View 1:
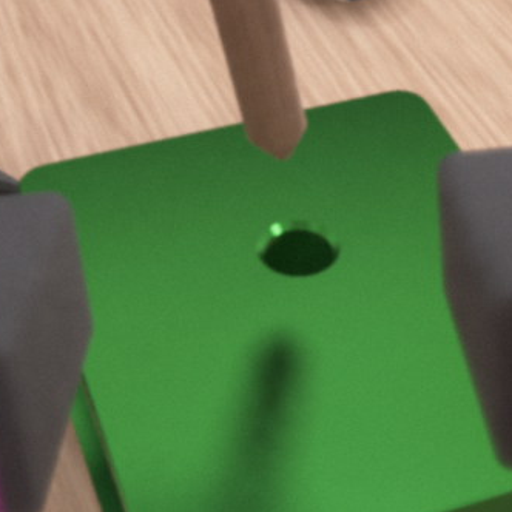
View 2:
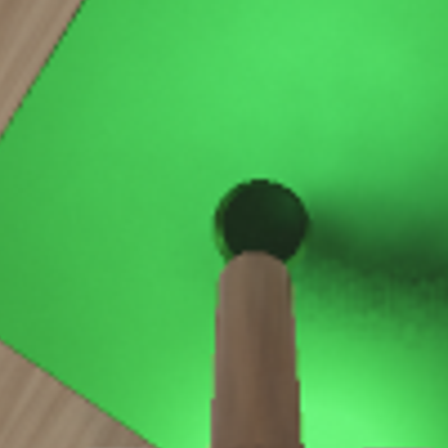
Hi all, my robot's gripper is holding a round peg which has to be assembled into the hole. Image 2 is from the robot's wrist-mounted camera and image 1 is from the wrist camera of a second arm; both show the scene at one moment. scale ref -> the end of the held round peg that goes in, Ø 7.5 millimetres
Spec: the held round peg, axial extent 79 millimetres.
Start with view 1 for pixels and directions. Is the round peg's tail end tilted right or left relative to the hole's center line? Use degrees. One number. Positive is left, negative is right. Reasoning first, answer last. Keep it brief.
Tip at [282, 154]
20 mm back along its center line: [250, 24]
If it were straight, that would be at [281, 15]
The difference has a component of 31.2 px left
At about 8.88 px/mm, that's 31.2 / 8.88 = 3.5 mm
Its tail end leans asin(3.5 / 20) = 10° that way, so its tip points right
=> 10
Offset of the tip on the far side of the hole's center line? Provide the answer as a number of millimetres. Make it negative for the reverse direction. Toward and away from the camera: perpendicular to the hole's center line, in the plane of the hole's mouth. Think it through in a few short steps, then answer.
View 1: tip at [282, 154], hole at [298, 248]
View 2: tip at [254, 273], hole at [261, 229]
Let g be the gap along the axis, d the offset away from view 1's camera, and s the offset to the right in view 1
s ≈ -1.9 mm
In view 1 it looks 11.6 mm out along the axis: 0.73 g + 0.68 d + 0.01 s = 11.6
In view 2 it looks 4.0 mm out along the axis: 0.25 g + 0.92 d - 0.29 s = 4.0
Solving: g = 16.6 mm, d = -0.8 mm
=> -0.8
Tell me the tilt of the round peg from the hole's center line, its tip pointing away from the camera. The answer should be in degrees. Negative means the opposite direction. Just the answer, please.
4
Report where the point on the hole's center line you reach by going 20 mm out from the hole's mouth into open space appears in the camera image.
[298, 128]
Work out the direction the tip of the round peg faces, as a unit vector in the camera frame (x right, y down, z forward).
[0.13, 0.63, 0.76]
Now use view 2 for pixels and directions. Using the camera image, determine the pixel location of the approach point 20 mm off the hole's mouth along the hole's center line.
[231, 269]
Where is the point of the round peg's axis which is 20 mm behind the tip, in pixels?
[255, 345]
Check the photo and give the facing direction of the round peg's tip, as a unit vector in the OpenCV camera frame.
[-0.01, -0.42, 0.91]
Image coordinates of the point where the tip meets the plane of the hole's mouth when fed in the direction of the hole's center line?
[277, 239]
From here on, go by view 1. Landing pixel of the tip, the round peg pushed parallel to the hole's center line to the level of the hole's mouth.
[283, 252]
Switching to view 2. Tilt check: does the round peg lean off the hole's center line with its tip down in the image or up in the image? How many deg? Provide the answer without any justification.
6° up
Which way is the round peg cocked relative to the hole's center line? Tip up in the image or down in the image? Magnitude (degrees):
6° up
